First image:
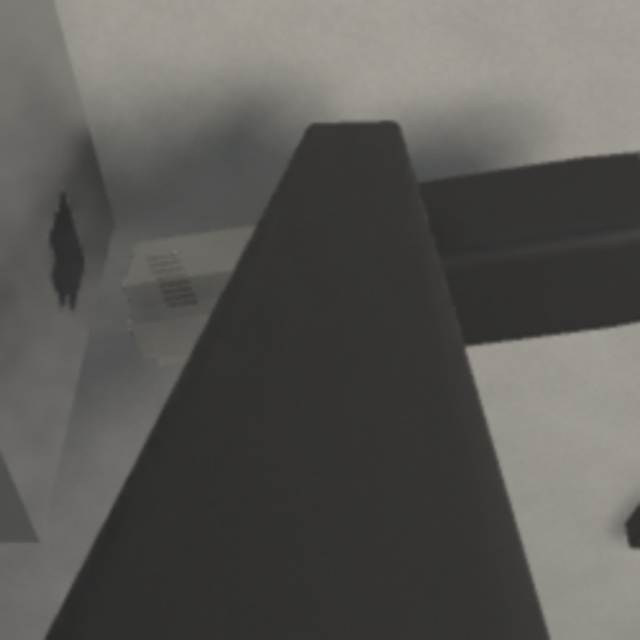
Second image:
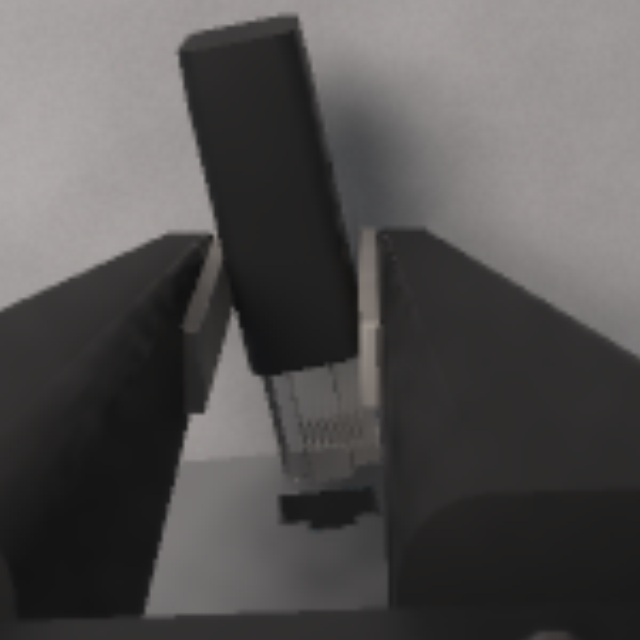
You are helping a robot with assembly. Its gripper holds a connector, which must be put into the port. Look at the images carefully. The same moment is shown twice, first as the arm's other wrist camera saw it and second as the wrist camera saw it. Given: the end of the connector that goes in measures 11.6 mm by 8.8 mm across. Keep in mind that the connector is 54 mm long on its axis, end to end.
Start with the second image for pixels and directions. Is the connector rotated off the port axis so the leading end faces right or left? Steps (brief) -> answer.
Leading end at [334, 459]
50 mm back along its center line: [246, 65]
If it were straight, that would be at [326, 54]
The difference has a component of 79.9 px left
At about 8.78 px/mm, that's 79.9 / 8.78 = 9.1 mm
Its tail end leans asin(9.1 / 50) = 10° that way, so its leading end points right
Final answer: Right
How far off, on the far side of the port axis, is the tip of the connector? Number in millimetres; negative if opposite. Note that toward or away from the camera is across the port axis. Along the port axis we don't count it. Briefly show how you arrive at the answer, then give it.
The second image: leading end at [334, 459], port at [329, 504]
The first image: leading end at [146, 304], port at [67, 251]
Let g be the gap along the axis, d the offset away from the second image's camera, and s the offset to the right in the second image
s ≈ 0.8 mm
In the second image it looks 5.3 mm out along the axis: 0.88 g + 0.47 d = 5.3
In the first image it looks 5.8 mm across the axis (down is positive): -0.68 d + 0.74 s = 5.8
Solving: g = 10.1 mm, d = -7.7 mm
Final answer: -7.7
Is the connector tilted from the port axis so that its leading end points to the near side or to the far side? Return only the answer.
Far side
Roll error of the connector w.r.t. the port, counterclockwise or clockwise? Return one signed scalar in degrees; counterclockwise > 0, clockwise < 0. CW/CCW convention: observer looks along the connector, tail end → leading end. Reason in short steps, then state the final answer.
Across its leading end, its midline runs from [288, 468] to [381, 449]
Matched to the port, that would run from [288, 471] to [380, 446]
So it's rolled about 8° clockwise
Final answer: -8
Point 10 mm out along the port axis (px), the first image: [157, 248]
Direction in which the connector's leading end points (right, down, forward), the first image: [-0.97, 0.17, 0.15]
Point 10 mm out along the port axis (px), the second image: [327, 432]
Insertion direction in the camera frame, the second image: [0.01, 0.98, 0.18]
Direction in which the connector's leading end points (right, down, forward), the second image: [0.18, 0.96, 0.22]
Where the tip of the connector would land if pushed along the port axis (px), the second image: [336, 535]
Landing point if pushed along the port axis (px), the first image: [52, 307]
